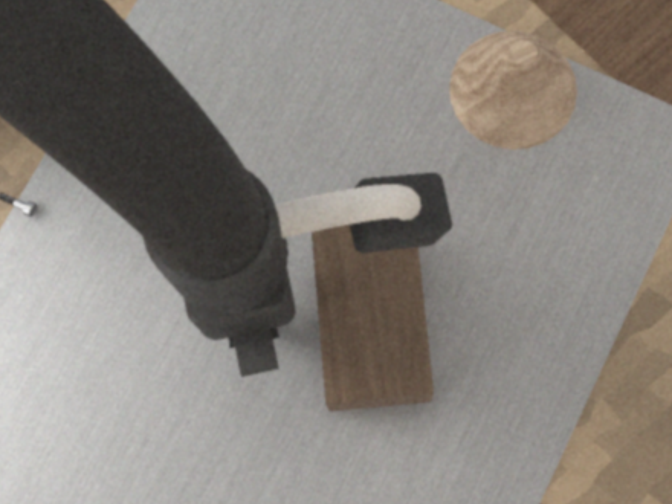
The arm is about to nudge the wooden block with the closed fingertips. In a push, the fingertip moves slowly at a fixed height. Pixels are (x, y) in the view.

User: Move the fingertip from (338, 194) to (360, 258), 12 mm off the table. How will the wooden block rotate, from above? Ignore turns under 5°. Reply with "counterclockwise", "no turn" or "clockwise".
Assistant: no turn
